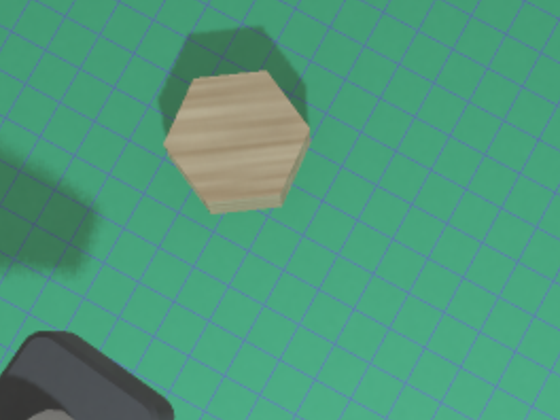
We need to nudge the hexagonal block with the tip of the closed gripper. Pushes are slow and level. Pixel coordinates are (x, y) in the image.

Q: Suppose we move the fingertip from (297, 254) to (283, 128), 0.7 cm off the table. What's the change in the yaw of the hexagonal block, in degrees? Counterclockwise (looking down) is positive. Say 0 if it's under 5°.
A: 43
